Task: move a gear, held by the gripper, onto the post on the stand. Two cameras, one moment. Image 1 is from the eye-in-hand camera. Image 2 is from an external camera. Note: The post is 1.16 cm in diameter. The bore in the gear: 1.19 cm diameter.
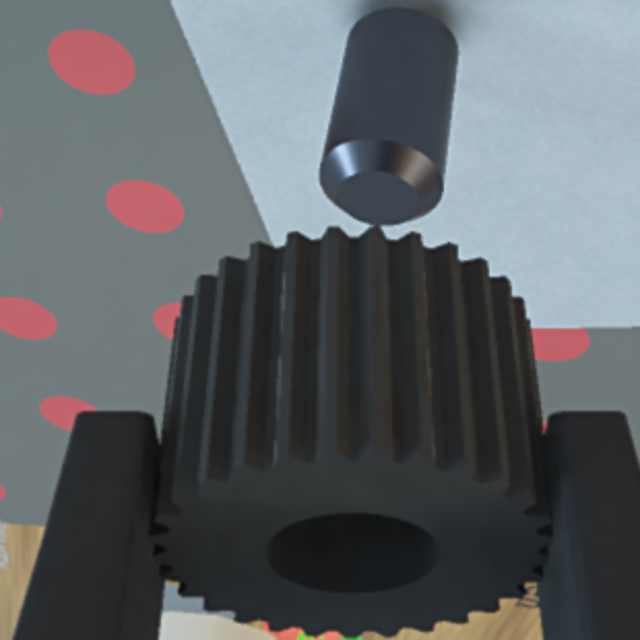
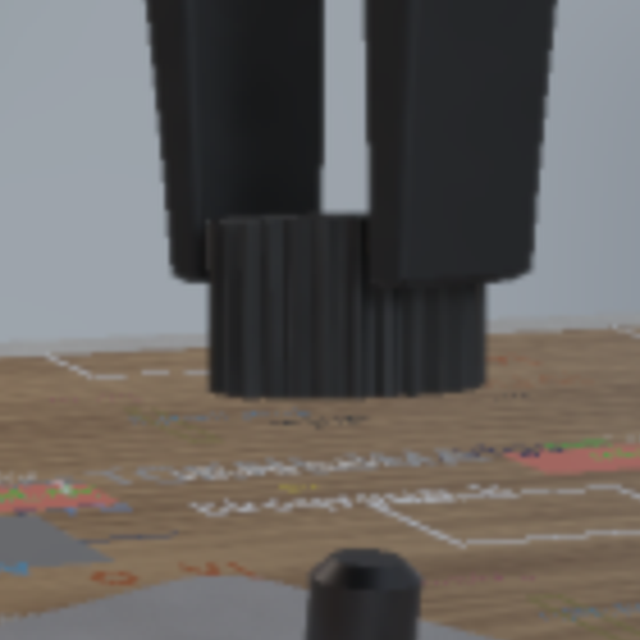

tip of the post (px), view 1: [378, 199]
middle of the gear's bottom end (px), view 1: [352, 337]
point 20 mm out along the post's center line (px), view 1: [346, 392]
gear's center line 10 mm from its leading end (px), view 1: [352, 456]
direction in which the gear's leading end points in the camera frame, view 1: [0.00, -0.67, 0.74]
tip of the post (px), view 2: [367, 557]
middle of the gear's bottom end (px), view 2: [346, 388]
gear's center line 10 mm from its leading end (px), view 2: [346, 287]
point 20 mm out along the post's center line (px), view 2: [383, 365]
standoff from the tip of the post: 18 mm
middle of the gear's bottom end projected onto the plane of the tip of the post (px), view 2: [332, 561]
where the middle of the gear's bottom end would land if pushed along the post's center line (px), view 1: [380, 166]

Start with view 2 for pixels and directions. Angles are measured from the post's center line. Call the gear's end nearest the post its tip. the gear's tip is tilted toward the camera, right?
yes

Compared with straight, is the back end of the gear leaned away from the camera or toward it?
Away from the camera

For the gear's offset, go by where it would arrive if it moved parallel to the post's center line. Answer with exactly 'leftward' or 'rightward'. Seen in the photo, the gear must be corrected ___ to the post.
rightward

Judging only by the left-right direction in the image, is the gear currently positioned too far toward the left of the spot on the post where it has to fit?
Yes

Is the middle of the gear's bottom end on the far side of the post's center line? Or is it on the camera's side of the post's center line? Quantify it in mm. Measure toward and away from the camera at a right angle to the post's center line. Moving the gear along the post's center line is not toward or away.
3 mm to the camera's side

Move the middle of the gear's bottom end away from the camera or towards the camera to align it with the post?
away

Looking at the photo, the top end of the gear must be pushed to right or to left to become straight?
right

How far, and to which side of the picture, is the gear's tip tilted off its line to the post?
5° to the right
